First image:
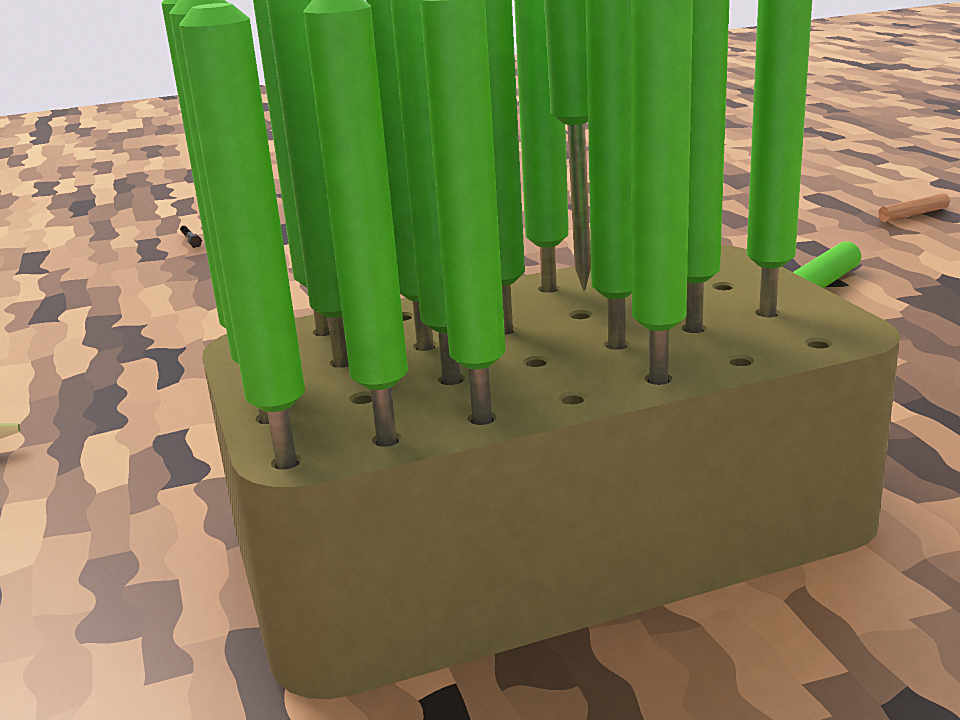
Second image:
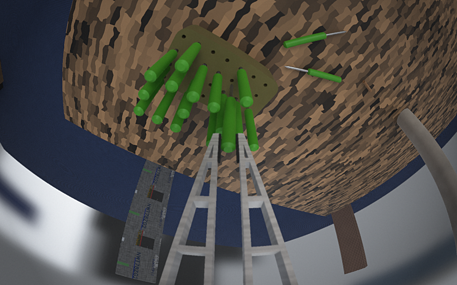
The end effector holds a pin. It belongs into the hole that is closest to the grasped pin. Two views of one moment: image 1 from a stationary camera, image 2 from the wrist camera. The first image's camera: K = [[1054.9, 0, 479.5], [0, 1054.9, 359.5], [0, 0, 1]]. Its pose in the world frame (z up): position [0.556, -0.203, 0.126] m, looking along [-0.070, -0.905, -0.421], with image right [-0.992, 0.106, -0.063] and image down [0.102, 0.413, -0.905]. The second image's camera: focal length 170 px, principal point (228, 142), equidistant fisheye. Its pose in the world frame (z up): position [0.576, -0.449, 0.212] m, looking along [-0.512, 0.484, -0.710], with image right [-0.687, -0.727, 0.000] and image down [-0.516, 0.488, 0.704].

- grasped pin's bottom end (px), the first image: (584, 290)
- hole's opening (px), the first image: (580, 314)
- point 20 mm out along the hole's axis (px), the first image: (578, 220)
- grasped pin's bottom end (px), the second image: (231, 83)
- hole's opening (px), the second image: (231, 80)
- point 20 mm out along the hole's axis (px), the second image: (232, 89)
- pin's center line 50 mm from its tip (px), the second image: (230, 109)
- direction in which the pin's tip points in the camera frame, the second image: [0.04, -0.70, 0.71]
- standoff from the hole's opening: 6 mm
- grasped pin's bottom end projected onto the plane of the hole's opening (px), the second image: (231, 81)
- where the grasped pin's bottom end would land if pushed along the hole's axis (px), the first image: (584, 315)

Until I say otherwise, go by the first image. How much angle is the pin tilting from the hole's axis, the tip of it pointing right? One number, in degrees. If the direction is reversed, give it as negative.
1

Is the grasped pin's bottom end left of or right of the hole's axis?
right

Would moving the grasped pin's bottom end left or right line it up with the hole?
left
